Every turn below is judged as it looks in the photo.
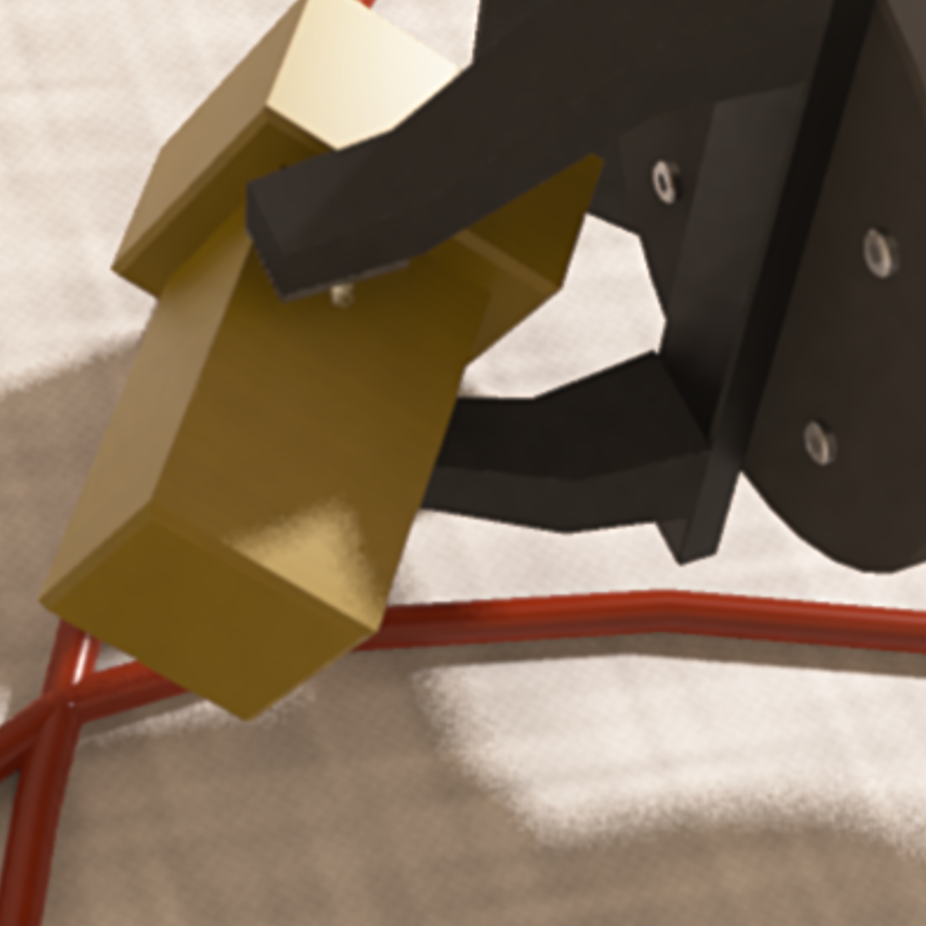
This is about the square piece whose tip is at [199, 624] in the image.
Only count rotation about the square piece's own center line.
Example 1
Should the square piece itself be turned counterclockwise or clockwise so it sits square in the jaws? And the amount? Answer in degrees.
counterclockwise, 27°
